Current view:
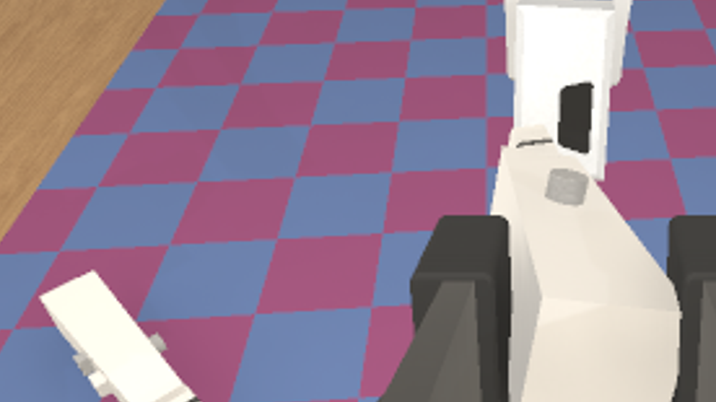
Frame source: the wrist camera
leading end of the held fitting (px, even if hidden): (522, 159)

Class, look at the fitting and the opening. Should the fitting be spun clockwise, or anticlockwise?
anticlockwise

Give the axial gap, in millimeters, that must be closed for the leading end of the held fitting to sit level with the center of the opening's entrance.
Hard to tell from nearly end-on: probably 11 to 32 mm. A side view would help.

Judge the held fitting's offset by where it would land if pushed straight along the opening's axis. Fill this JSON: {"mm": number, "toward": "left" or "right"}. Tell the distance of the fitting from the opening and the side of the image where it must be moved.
{"mm": 11, "toward": "right"}

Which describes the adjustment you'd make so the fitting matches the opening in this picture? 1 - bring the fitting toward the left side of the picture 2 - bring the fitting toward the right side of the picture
2
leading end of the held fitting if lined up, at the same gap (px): (573, 135)
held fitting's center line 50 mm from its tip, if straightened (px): (498, 250)
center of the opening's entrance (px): (575, 117)

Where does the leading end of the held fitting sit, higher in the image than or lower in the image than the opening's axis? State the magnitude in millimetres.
lower, 5 mm

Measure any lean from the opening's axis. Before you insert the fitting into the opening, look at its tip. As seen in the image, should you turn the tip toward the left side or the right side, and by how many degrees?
The right side, 10 degrees
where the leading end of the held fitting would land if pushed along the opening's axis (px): (527, 139)
